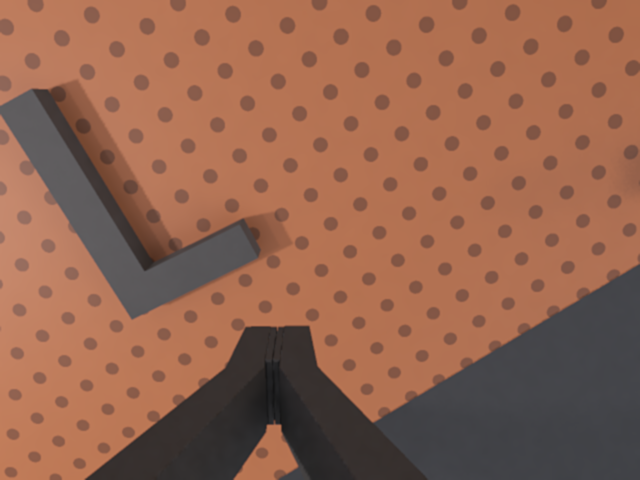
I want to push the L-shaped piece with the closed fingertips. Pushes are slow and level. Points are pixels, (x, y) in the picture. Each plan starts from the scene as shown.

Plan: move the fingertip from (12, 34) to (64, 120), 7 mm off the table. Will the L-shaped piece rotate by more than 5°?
No.

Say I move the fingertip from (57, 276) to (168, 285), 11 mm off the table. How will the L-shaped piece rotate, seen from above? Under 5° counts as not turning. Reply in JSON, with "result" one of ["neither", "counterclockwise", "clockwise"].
{"result": "counterclockwise"}

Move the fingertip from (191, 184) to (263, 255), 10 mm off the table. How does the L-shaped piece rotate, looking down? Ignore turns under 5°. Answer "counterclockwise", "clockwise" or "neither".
clockwise

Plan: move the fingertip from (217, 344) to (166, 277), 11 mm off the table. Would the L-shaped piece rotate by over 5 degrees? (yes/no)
no

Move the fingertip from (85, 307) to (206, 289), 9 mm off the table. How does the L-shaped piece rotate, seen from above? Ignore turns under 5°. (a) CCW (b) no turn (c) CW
a

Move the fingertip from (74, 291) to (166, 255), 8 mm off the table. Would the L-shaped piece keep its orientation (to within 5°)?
No.

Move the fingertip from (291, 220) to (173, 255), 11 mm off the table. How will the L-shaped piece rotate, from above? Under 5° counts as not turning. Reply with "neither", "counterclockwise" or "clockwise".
clockwise

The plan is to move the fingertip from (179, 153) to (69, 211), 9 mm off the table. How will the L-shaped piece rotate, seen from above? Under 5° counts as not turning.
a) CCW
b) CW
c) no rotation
a
